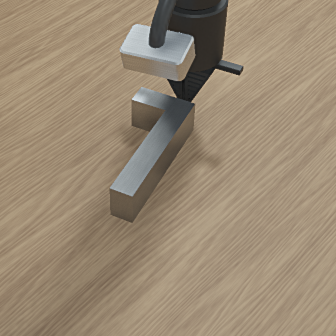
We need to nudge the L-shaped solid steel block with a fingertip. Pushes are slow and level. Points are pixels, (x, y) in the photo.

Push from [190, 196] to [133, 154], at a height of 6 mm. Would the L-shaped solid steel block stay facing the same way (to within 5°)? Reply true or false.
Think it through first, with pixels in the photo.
In the photo, it goes mostly left.
The center of mass is at [154, 146]. Projected to the push's height, it's at [154, 155].
The push's line passes below the center of mass.
Pushing left, below the center of mass, turns it clockwise.
Answer: false
